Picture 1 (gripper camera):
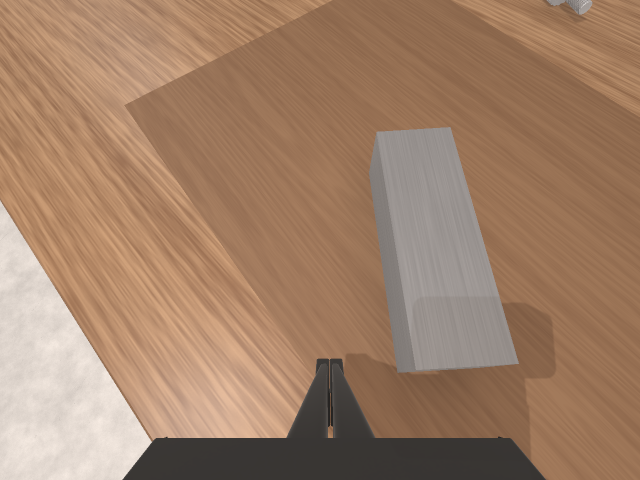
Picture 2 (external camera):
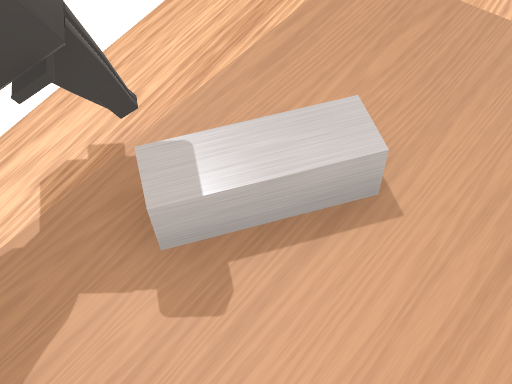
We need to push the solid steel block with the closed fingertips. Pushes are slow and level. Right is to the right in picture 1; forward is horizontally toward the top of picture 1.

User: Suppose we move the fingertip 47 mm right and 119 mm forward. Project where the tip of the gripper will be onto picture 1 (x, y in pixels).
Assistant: [402, 168]

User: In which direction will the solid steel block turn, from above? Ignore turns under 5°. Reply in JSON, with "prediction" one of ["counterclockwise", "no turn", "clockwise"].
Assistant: {"prediction": "clockwise"}

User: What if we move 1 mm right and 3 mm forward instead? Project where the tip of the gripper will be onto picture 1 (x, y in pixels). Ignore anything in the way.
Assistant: [331, 366]

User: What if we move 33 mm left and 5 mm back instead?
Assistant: [261, 383]

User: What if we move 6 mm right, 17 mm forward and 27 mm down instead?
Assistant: [340, 341]

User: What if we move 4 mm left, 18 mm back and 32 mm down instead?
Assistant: [323, 409]

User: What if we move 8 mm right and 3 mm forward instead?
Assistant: [347, 366]

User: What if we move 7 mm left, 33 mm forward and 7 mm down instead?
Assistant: [316, 307]

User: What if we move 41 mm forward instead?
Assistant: [328, 289]
